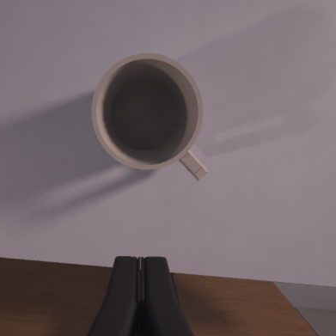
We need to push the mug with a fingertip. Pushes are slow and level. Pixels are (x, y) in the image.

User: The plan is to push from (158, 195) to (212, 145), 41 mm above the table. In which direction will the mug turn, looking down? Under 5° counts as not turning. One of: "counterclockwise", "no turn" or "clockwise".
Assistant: counterclockwise
